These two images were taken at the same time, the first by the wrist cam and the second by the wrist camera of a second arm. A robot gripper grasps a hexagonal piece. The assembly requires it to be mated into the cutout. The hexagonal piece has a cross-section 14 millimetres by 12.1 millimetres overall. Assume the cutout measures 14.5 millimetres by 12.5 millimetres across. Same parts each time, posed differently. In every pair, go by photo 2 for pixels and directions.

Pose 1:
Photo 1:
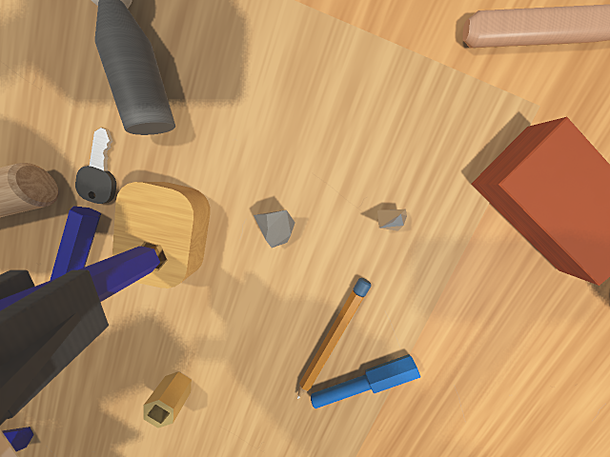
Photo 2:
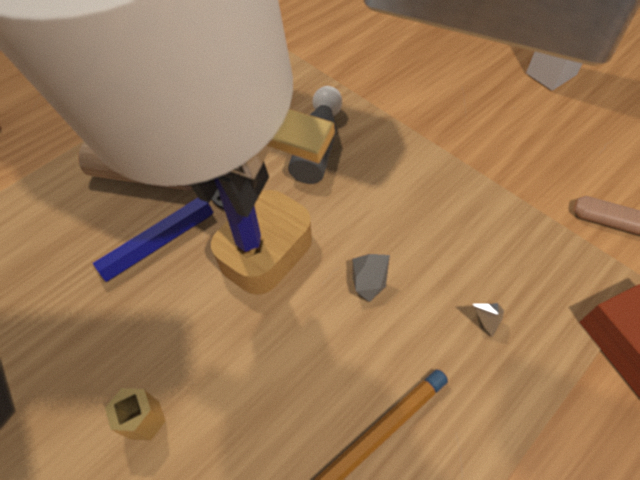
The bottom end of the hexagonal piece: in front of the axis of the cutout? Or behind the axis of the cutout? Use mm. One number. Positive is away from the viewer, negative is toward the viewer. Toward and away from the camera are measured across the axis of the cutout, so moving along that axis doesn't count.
0.0
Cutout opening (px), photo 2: [249, 244]
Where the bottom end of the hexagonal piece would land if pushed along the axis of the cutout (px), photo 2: [249, 244]

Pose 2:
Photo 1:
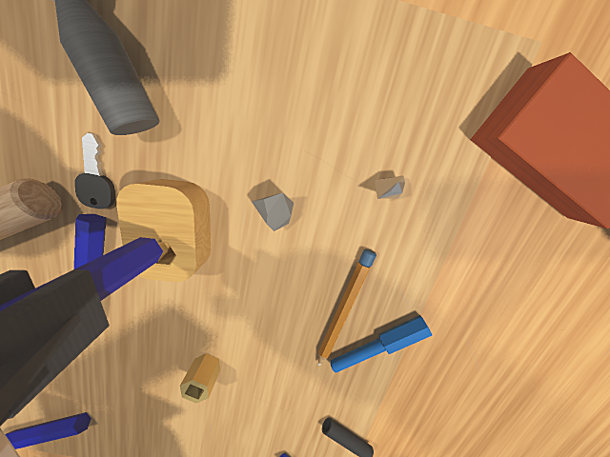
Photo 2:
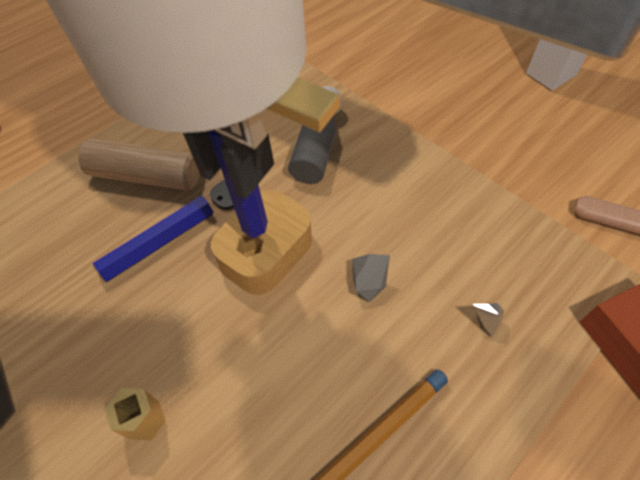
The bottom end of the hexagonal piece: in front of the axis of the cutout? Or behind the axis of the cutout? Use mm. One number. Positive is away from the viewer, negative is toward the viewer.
3.5
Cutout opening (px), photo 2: [249, 244]
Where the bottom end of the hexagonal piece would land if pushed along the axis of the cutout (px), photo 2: [257, 236]
